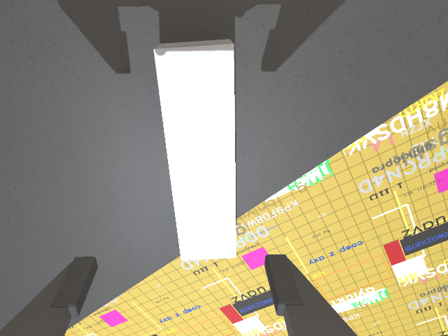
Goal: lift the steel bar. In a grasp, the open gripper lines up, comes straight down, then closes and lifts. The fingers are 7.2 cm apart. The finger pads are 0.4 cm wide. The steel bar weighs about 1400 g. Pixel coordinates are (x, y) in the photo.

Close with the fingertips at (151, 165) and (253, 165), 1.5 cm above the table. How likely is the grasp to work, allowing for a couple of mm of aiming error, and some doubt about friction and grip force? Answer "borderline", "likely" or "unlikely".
likely
